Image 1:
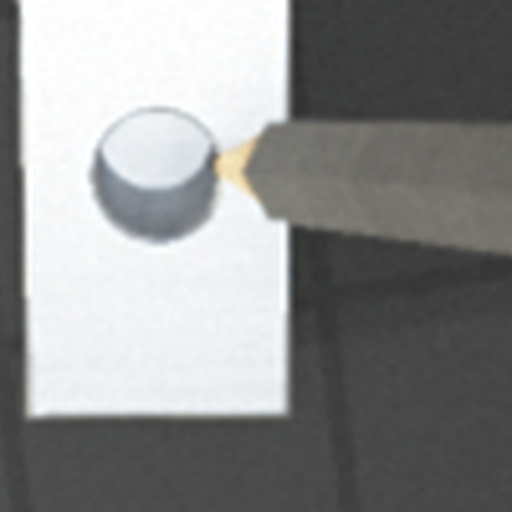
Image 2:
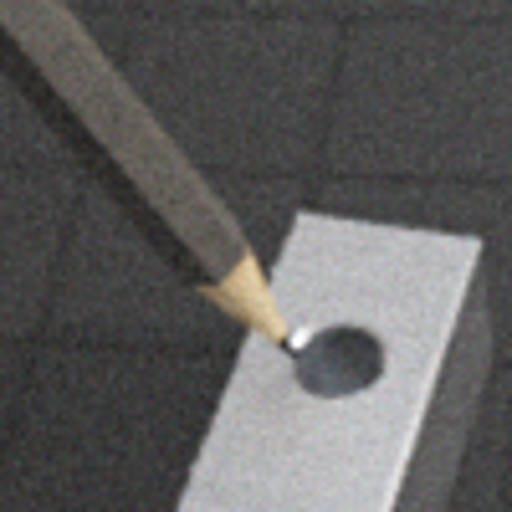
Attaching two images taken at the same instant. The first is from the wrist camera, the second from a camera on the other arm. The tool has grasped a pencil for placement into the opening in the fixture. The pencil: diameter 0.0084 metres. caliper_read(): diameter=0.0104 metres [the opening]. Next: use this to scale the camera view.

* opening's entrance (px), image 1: (157, 175)
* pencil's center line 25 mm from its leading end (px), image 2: (189, 227)
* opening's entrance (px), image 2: (337, 357)
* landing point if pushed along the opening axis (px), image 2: (295, 357)
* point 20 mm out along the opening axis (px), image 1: (159, 227)
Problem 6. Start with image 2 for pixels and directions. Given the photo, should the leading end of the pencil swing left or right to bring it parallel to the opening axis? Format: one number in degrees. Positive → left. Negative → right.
19
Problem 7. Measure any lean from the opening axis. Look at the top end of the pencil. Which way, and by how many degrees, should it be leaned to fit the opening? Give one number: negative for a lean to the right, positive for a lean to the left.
-19°
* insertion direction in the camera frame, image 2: [0.07, 0.63, 0.77]
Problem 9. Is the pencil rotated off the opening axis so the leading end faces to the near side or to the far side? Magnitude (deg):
far side, 1 deg
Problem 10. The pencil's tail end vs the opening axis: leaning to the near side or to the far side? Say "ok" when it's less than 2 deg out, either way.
ok
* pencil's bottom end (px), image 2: (295, 356)
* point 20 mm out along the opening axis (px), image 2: (315, 236)
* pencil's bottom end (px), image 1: (212, 164)
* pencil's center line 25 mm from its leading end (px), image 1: (317, 171)
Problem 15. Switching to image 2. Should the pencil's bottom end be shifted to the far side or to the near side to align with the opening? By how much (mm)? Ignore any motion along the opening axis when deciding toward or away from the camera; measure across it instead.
near side, 1.2 mm
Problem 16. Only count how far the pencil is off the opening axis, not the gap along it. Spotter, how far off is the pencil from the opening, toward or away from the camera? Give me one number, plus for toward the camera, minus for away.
-1.2 mm
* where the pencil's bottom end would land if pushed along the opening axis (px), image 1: (212, 163)
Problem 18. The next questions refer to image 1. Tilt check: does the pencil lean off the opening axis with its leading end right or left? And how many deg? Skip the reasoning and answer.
left, 16 deg
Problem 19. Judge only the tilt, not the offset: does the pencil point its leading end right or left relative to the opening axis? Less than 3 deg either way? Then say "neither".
left
